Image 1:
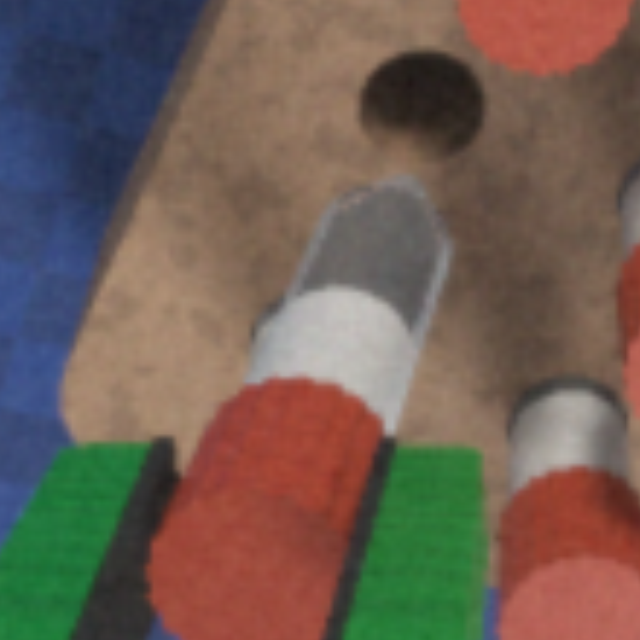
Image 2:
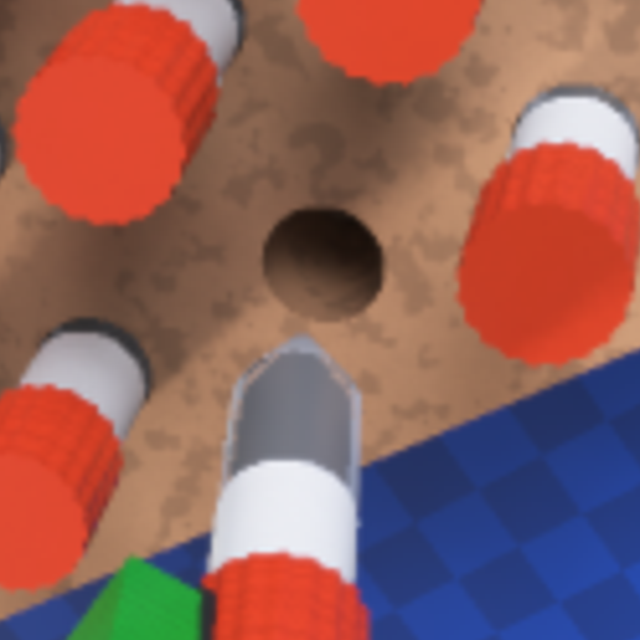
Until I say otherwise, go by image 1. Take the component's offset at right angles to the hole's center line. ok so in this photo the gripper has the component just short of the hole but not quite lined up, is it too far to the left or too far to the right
too far to the left

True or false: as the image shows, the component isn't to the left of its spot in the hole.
False

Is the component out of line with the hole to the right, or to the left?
left

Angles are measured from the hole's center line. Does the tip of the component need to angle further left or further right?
Further left

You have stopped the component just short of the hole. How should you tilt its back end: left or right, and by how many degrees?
Right, 9°
